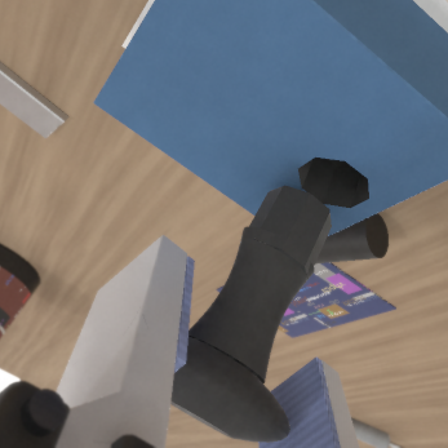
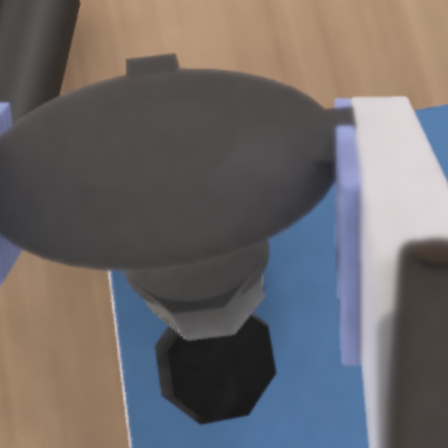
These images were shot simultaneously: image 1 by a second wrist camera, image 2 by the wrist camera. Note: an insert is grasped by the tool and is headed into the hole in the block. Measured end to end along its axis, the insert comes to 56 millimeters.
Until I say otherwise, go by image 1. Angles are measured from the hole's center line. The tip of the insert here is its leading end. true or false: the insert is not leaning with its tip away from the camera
true
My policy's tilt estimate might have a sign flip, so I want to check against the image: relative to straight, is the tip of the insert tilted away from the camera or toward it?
The tip is tilted toward the camera.
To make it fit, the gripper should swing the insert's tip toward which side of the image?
Left
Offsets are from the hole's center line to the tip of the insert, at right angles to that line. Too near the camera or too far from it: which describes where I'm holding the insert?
Too far from it.
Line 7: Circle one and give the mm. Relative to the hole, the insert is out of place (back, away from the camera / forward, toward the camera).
Back, away from the camera, 10 mm
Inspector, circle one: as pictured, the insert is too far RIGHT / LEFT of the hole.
Left
